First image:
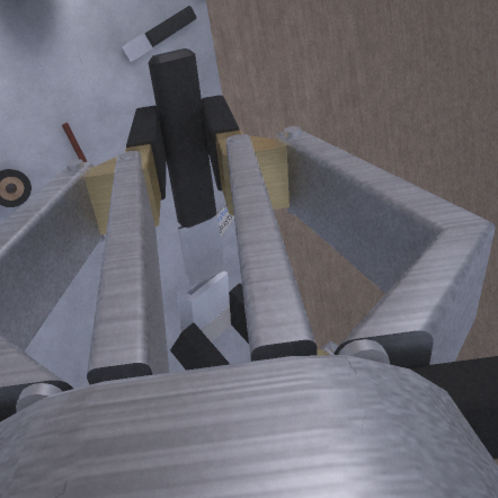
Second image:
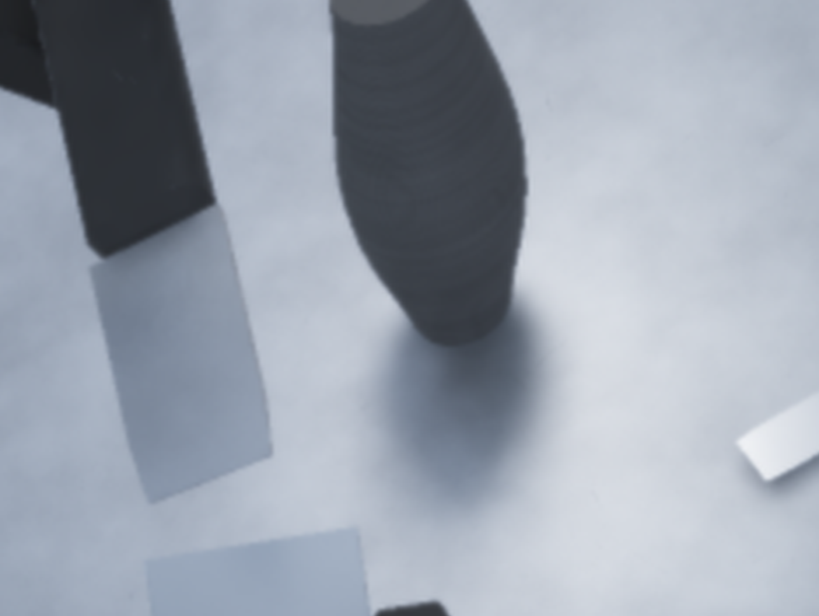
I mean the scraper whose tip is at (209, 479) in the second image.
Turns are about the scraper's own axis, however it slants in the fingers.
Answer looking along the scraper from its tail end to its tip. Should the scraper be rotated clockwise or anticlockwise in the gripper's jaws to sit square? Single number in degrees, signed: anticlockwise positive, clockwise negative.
-24.9
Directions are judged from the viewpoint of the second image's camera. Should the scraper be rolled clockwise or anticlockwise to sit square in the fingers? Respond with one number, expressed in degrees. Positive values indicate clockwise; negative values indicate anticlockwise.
-24.9
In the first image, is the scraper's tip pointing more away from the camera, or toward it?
Away
